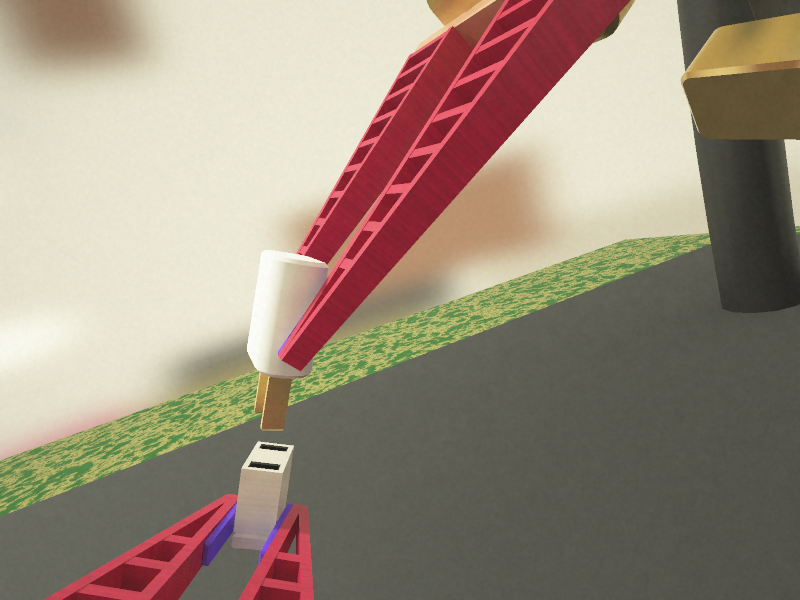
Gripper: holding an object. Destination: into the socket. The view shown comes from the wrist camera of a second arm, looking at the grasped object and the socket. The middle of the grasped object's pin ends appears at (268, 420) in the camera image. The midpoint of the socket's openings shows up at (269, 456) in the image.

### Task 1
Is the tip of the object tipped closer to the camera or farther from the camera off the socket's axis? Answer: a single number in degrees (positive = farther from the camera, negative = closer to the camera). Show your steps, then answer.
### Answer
Tip at (268, 420)
30 mm back along its center line: (283, 321)
If it were straight, that would be at (281, 320)
The difference has a component of 0.5 px closer to the camera
At about 0.53 px/mm, that's 0.5 / 0.53 = 0.9 mm
Its rear end leans asin(0.9 / 30) = 2° that way, so its tip points farther from the camera
=> 2
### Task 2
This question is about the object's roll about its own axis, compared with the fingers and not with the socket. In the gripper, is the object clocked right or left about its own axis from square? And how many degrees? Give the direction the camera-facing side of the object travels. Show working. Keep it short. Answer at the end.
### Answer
Across its tip, its midline runs from (257, 420) to (278, 420)
Square in the fingers, that would run from (257, 420) to (278, 420)
So it's rolled about 0°
=> 0°
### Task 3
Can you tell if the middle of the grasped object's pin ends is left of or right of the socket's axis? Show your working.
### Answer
Tip at (268, 420), socket at (269, 456)
Gap along the axis ≈ 10.6 mm
Pushed straight in, it lands at (263, 455)
Its miss has a component of 6.0 px left
Scale that way ≈ 3.49 px/mm
Offset = 6.0 / 3.49 = 1.7 mm
=> left
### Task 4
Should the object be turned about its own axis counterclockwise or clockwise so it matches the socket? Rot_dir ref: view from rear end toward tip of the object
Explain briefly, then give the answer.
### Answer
Across its tip, its midline runs from (257, 420) to (278, 420)
Matched to the socket, that would run from (257, 419) to (278, 422)
So it's rolled about 22° counterclockwise
=> clockwise
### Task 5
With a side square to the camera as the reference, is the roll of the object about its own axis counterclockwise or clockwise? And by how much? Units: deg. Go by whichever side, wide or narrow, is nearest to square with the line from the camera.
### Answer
13° counterclockwise
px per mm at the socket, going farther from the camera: 1.5
